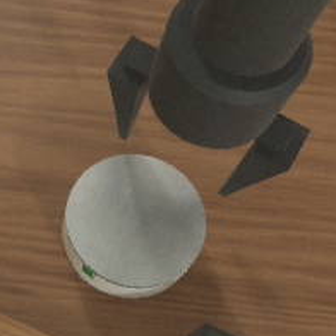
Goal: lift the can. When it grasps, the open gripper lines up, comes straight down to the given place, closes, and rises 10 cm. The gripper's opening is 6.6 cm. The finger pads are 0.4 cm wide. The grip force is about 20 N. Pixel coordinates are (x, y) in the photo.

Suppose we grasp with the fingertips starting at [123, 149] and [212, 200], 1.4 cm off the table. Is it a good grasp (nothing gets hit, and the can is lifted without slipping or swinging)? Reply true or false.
false
